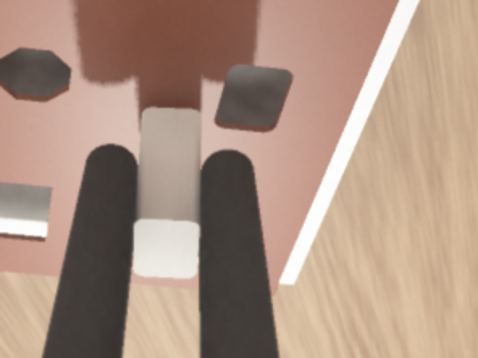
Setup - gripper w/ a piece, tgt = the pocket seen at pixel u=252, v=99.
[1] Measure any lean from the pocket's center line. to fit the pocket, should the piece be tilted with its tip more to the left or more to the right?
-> left

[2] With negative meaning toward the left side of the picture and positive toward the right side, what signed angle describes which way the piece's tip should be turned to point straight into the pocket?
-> -2°

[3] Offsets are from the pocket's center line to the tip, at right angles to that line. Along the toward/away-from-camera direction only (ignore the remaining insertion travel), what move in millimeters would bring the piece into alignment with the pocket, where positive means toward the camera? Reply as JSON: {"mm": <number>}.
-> {"mm": 7.7}

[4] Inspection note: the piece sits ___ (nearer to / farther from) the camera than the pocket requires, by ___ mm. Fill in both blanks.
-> Farther from, 7.7 mm

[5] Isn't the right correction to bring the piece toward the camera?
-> Yes

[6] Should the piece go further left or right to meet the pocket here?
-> right

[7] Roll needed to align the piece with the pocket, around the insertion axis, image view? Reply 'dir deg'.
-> cw 8

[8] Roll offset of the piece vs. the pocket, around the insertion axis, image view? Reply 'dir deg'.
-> ccw 8
